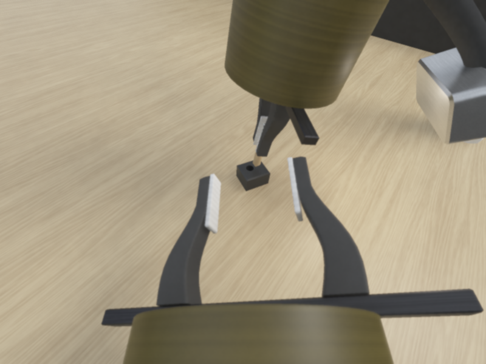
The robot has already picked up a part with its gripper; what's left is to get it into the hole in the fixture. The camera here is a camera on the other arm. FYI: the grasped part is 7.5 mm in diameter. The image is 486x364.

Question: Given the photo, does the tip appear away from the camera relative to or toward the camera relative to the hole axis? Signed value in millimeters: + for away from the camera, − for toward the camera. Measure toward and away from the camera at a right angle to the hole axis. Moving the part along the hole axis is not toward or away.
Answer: 1.4
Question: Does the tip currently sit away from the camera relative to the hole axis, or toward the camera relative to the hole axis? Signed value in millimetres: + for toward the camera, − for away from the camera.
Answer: -1.4
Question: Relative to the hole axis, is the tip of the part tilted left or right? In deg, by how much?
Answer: left, 4°
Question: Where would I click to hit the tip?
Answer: (255, 165)
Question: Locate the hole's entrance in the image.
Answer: (249, 168)
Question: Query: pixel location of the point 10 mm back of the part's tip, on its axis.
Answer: (257, 158)
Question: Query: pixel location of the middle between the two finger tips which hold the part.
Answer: (259, 148)
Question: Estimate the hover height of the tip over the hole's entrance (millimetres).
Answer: 3.0 mm
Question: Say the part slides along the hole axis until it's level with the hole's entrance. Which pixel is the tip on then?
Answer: (255, 167)
